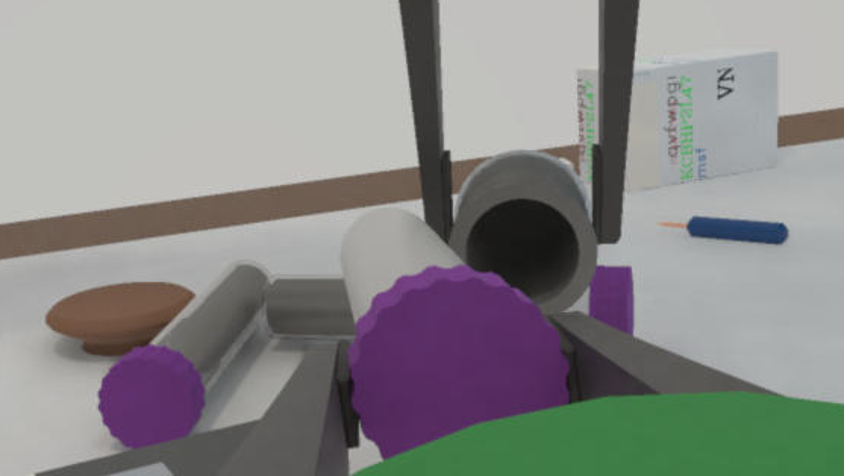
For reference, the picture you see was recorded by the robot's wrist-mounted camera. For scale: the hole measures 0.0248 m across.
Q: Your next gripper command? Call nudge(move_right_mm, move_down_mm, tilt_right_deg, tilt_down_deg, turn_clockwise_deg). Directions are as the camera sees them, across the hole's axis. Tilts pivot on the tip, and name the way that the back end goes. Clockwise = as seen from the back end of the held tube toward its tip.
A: nudge(28.8, -0.3, -11, 3, 0)
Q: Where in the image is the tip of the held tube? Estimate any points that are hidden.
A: (388, 255)
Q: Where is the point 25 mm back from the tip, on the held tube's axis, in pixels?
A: (398, 273)
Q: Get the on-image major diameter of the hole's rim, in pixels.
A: 114 px
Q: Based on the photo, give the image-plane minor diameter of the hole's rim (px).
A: 108 px
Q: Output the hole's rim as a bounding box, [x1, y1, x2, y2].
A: [465, 198, 578, 306]
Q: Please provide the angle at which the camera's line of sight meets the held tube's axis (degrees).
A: 9°
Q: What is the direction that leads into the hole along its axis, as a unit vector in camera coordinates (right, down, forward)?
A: [0.24, -0.19, 0.95]
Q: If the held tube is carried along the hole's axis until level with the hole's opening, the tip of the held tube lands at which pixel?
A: (392, 248)
